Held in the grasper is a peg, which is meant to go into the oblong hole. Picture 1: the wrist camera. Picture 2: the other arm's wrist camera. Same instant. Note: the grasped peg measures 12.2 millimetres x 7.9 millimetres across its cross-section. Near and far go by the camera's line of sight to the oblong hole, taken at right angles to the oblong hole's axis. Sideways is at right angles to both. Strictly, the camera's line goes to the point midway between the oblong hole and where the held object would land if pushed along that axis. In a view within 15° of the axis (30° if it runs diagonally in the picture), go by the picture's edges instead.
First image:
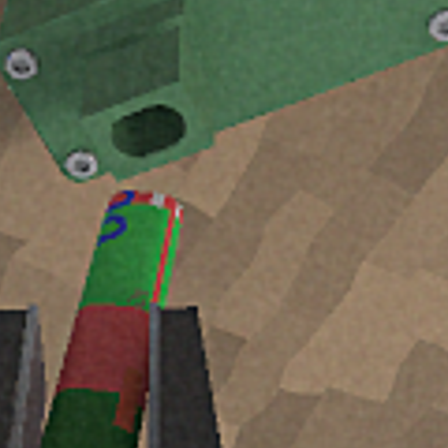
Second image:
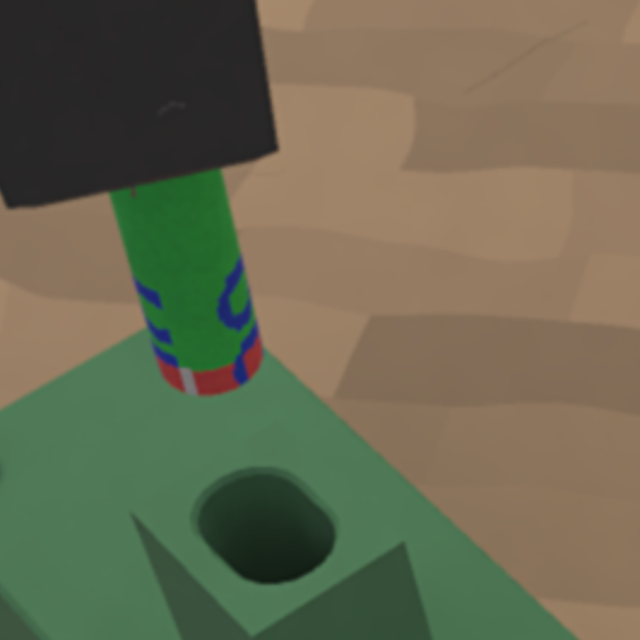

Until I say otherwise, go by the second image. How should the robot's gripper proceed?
Swing the peg's tail end 3° left and 8° away from the camera, pivoting on its leading end. Roll it 24° counterclockwise, as seen from its tail end. Then guide it straight in.
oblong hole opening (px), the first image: [147, 133]
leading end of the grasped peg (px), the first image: [144, 209]
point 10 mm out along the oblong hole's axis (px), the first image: [146, 166]
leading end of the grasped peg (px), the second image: [206, 336]
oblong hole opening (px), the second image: [265, 524]
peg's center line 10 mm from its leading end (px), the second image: [183, 248]
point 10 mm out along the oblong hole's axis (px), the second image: [235, 440]
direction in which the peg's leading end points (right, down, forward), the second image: [-0.05, 0.55, 0.84]
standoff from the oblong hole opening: 21.1 mm
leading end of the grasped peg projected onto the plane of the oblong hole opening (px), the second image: [270, 522]
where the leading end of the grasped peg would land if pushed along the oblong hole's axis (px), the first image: [147, 135]

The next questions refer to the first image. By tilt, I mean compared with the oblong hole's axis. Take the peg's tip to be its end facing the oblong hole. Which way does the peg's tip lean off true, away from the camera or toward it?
Toward
